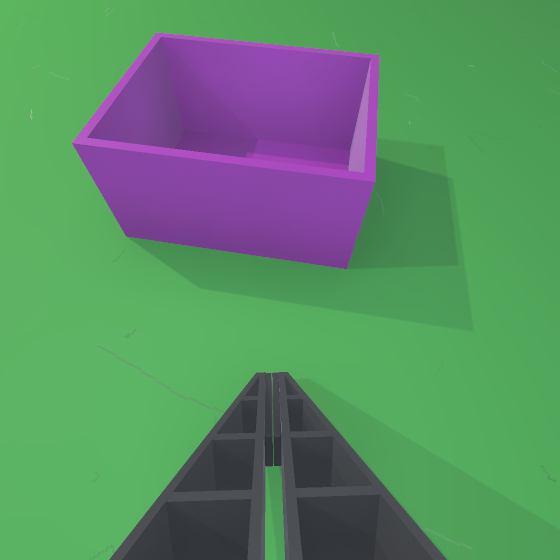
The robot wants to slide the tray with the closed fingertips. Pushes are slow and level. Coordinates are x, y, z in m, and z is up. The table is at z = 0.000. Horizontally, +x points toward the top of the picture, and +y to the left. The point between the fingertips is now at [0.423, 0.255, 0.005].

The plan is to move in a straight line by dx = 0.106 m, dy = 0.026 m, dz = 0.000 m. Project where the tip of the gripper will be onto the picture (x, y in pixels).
[226, 186]

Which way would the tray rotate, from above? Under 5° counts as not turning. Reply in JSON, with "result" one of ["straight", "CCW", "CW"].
{"result": "CW"}

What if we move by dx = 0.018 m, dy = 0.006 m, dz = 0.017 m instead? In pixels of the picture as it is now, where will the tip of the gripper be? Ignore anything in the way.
[254, 323]

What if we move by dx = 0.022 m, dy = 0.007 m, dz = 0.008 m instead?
[254, 323]

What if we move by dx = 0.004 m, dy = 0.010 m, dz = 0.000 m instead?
[247, 374]
